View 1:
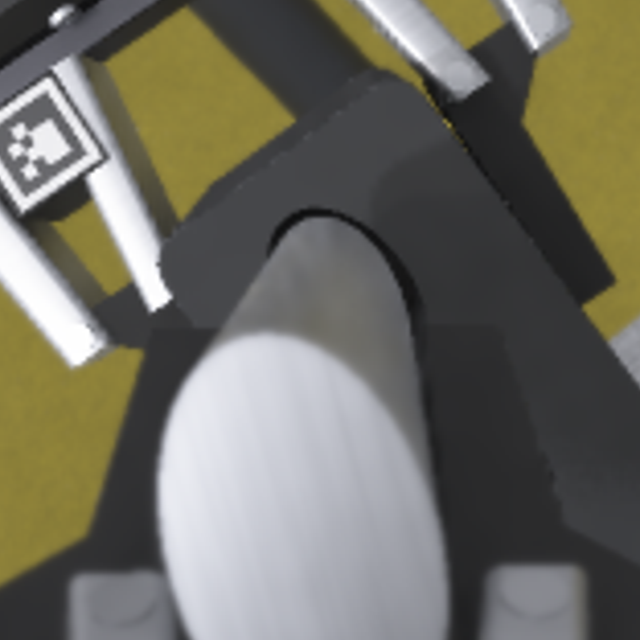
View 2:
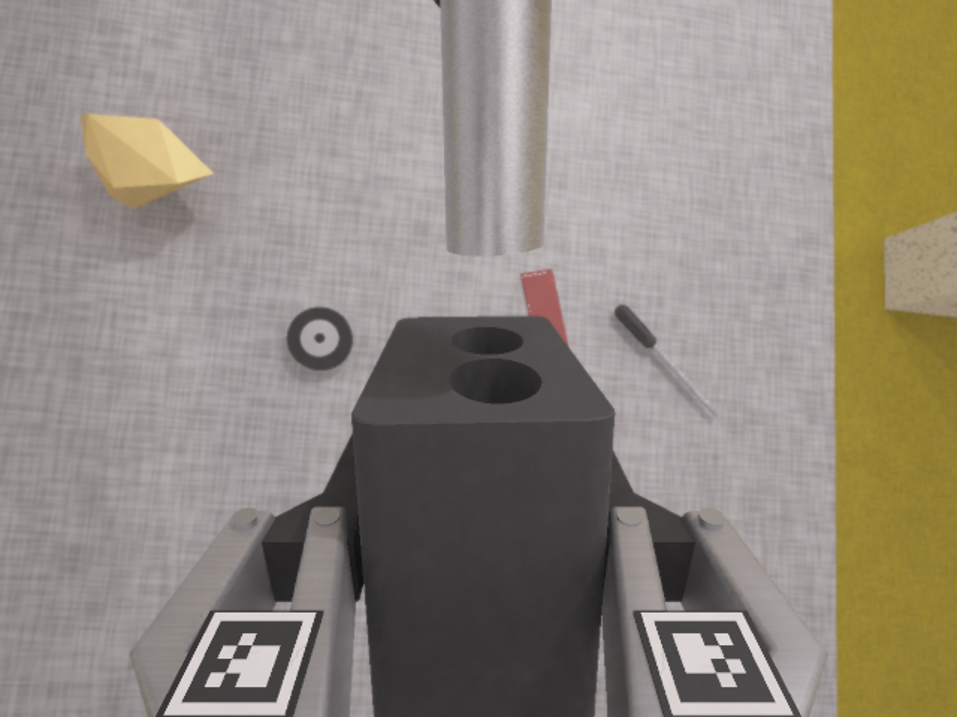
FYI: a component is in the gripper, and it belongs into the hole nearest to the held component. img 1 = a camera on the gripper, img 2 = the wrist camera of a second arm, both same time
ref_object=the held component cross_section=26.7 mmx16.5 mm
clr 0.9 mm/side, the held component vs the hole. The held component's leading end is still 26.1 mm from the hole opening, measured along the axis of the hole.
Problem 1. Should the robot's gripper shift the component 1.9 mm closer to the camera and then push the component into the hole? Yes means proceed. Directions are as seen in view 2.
No. That move goes the wrong way. Tilt the component's rear end 3° farther from the camera, pivoting on its tip. Roll it 21° counterclockwise, as seen from its rear end. Shift the component 1.9 mm farther from the camera. Then push it straight in.

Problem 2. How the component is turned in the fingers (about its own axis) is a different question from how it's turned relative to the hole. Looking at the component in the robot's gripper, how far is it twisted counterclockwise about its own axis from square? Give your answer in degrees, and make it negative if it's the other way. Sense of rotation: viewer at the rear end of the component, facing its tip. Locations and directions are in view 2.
15
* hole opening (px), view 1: (347, 299)
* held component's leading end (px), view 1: (339, 324)
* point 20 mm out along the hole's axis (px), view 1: (349, 326)
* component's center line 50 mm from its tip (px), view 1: (326, 408)
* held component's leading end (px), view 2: (496, 245)
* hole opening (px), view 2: (495, 378)
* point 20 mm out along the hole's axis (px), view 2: (495, 277)
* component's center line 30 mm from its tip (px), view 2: (497, 60)
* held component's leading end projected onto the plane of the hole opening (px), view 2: (496, 381)
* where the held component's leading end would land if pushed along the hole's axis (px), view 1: (338, 288)
